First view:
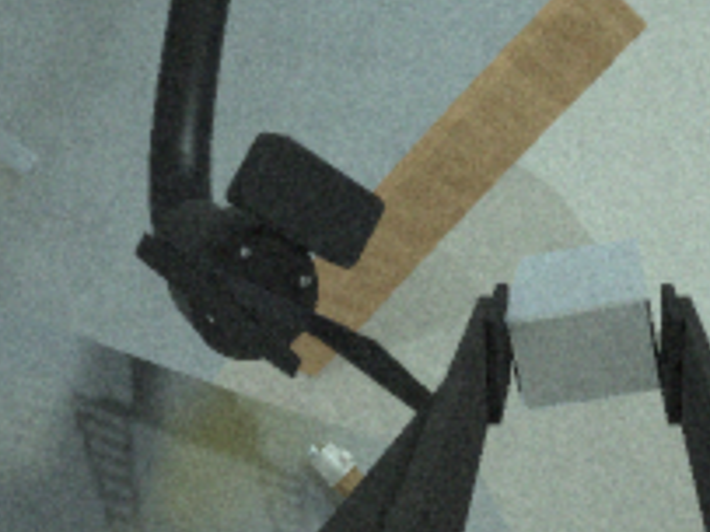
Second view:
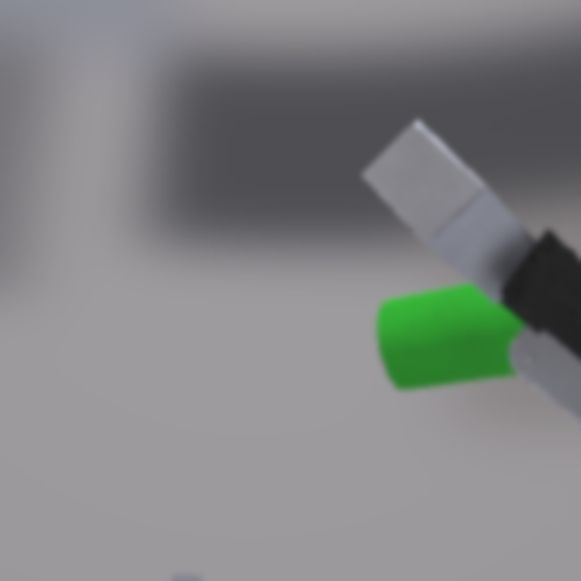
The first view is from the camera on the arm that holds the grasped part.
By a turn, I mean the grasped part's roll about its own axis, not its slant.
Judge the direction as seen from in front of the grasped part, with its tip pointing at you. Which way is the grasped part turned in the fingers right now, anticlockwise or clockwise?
Clockwise
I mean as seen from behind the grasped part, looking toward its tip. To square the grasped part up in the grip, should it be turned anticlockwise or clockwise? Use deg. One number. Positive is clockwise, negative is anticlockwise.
10
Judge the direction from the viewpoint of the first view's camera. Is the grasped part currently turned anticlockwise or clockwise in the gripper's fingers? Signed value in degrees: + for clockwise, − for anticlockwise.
-10
